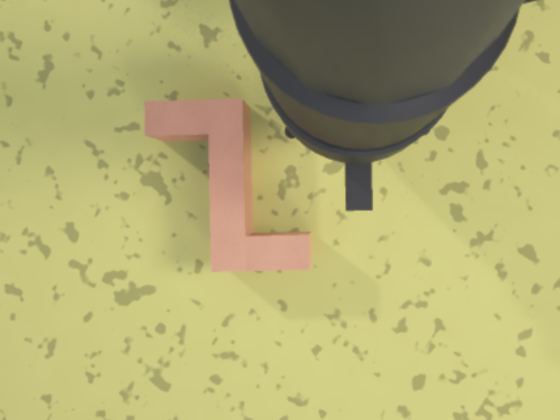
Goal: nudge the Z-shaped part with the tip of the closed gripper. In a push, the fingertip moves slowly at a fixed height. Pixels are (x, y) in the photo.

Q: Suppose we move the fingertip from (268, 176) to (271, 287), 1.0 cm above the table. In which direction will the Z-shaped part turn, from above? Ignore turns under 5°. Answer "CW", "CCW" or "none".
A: CW
